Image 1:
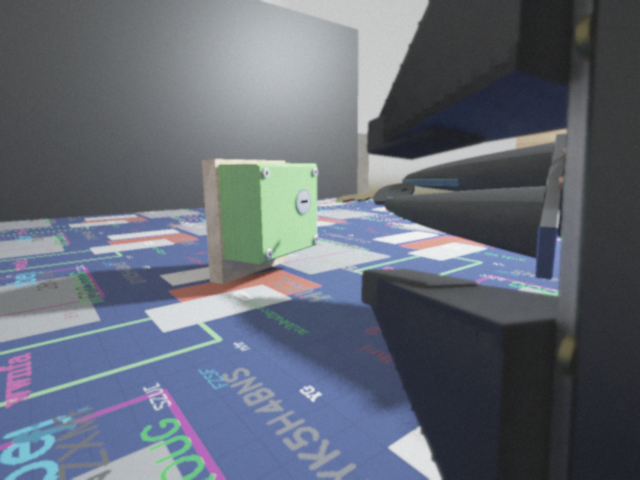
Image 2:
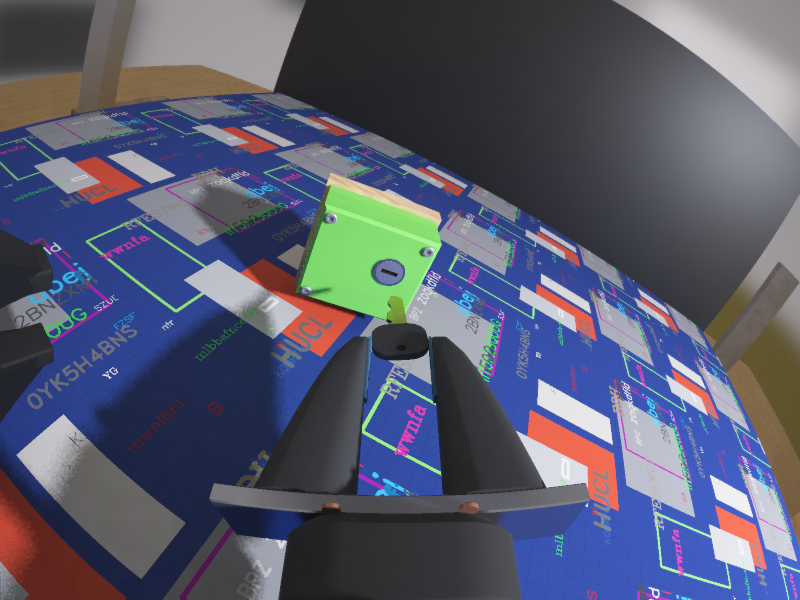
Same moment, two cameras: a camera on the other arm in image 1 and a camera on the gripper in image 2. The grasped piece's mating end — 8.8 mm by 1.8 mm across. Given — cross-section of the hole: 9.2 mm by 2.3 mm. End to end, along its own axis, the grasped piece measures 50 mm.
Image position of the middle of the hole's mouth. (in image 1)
[304, 201]

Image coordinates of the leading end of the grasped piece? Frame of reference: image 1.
[336, 201]

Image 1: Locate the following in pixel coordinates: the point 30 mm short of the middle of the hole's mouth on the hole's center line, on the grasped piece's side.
[343, 203]

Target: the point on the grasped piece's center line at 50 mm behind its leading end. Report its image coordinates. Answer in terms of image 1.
[412, 191]

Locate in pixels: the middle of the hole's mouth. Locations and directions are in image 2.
[389, 272]

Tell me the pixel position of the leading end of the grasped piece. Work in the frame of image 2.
[392, 297]

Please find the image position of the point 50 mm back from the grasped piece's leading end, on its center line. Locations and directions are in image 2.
[402, 357]

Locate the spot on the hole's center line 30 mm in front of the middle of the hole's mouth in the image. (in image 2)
[390, 305]

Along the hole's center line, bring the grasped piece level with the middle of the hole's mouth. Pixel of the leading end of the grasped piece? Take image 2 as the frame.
[391, 271]

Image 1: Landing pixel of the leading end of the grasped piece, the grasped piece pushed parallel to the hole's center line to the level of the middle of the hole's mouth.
[304, 199]

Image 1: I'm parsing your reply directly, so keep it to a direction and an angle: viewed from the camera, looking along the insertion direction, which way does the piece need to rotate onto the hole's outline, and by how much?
clockwise 23°

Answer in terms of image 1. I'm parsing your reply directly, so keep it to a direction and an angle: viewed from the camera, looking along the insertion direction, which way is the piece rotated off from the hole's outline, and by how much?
counterclockwise 23°

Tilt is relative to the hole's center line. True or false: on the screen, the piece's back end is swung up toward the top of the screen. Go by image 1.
True

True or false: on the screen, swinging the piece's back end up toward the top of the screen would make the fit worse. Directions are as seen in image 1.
True
